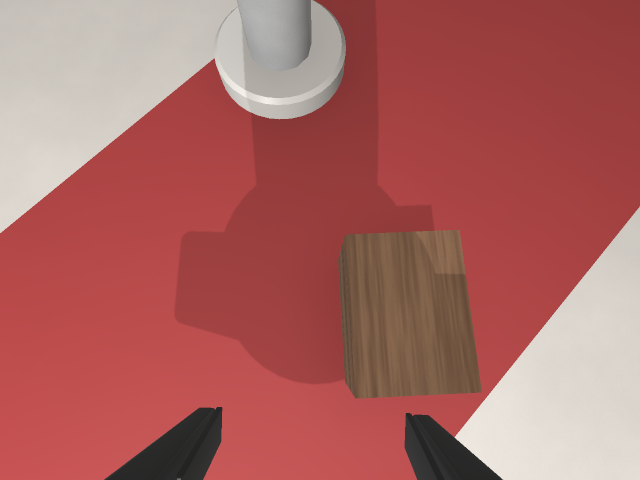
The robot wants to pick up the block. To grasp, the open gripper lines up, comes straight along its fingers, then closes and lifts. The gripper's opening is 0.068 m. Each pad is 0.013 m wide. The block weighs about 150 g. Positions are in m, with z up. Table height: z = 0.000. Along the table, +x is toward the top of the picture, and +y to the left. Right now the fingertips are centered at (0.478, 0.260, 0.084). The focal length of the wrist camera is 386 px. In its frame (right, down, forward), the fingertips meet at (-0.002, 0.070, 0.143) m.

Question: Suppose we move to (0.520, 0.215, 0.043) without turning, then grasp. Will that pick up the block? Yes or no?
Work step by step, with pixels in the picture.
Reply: Open fingertips: (336, 315) and (471, 319)
Their height above the table: 0.043 m
Way in: clear.
The fingers overlap it by 0.023 m from their tips.
Width at the pads: 0.055 m
Once gripped, the pads press on it about 5° from head-on.
Weight: about 150 g
Center of mass: (396, 313)
The pads can hold that.
Answer: Yes

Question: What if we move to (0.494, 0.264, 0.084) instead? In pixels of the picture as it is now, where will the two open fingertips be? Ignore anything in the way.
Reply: (214, 380) and (392, 386)

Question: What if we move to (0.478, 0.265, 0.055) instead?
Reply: (225, 409) and (378, 414)
